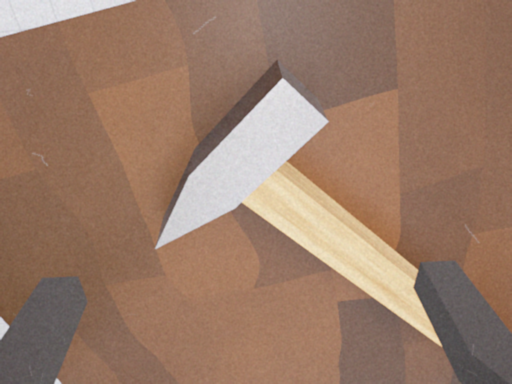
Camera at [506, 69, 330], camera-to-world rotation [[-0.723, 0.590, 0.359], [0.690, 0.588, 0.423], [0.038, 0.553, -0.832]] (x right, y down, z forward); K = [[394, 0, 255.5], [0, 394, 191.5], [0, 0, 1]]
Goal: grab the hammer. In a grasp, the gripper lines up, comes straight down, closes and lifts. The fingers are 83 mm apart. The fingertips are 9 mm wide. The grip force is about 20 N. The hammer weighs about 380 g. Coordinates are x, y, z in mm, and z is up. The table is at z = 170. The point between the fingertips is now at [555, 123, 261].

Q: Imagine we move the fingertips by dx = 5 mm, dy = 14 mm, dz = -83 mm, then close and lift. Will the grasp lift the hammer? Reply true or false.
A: true

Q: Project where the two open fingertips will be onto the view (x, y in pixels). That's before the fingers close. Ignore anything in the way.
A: [166, 168] and [353, 161]
